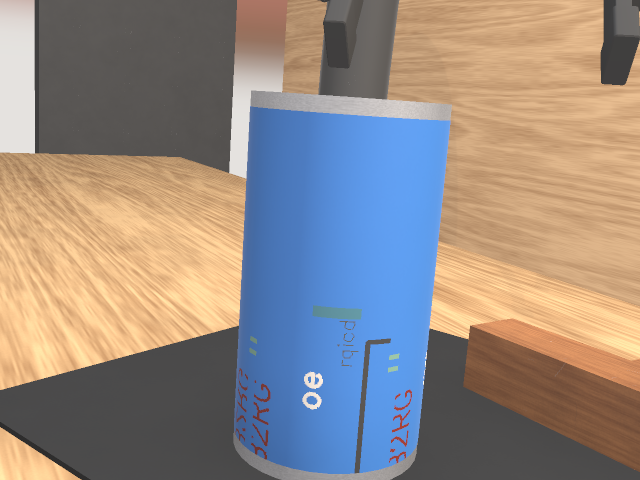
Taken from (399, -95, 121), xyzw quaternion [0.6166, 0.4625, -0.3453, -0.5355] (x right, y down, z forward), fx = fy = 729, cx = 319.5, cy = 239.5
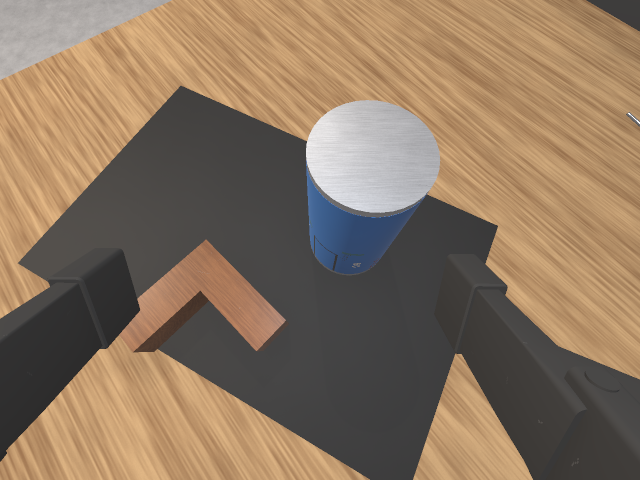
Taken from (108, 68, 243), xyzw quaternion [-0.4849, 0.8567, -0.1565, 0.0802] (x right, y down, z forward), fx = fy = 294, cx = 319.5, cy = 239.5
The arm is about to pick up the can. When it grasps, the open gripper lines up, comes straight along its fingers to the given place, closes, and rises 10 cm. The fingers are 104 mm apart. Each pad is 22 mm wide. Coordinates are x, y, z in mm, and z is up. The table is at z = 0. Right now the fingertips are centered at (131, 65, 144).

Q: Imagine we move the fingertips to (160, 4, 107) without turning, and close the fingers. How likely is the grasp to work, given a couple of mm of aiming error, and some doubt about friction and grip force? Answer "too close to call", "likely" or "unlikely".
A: likely

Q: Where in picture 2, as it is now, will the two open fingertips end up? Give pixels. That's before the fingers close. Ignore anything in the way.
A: (269, 189) and (467, 193)

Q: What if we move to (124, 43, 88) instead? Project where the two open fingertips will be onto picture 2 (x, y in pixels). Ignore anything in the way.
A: (240, 293) and (439, 296)

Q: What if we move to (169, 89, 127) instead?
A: (70, 239) and (321, 244)
